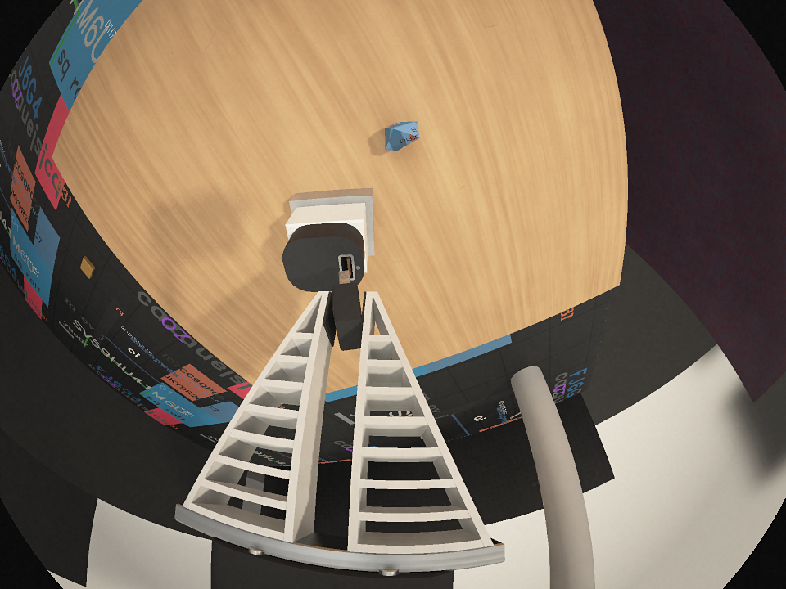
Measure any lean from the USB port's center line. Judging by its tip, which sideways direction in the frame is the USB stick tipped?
Left
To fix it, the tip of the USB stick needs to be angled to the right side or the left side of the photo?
It needs to be angled to the right side.
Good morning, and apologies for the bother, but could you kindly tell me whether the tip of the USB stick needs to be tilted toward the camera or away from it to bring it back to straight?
Toward
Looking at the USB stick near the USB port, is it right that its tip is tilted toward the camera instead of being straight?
No
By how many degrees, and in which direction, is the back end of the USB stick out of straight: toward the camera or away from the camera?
2°, toward the camera
